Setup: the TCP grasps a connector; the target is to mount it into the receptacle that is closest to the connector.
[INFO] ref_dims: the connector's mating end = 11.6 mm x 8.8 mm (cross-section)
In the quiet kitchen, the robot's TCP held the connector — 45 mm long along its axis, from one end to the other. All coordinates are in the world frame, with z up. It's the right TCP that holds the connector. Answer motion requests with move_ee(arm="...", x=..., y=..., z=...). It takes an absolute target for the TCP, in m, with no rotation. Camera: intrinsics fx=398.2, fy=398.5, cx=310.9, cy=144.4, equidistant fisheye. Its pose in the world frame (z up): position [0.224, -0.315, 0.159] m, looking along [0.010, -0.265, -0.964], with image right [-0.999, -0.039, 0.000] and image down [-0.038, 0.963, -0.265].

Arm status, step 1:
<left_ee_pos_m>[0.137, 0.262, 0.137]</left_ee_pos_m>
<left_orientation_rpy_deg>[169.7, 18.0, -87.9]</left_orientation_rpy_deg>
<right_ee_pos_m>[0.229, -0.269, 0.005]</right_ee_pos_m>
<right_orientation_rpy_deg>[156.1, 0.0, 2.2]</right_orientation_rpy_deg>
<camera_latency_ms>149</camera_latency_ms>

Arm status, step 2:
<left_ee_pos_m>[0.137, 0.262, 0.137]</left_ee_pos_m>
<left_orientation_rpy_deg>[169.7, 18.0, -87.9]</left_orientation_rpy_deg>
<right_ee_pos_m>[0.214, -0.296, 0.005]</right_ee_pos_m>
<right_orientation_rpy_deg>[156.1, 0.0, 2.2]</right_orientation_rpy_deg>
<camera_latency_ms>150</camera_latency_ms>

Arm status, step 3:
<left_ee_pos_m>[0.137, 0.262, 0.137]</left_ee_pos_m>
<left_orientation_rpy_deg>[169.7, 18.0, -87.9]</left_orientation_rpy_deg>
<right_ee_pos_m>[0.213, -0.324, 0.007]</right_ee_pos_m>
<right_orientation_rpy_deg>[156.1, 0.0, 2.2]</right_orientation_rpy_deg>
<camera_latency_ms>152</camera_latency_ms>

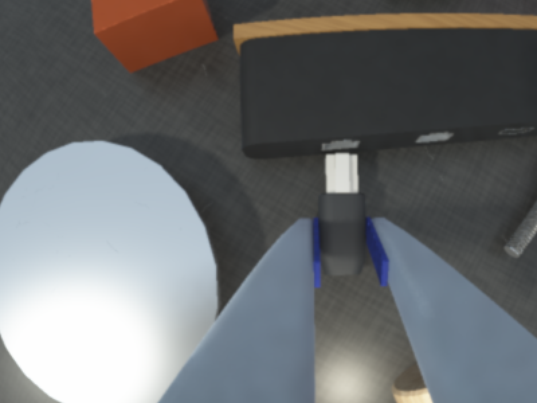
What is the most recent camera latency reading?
152 ms
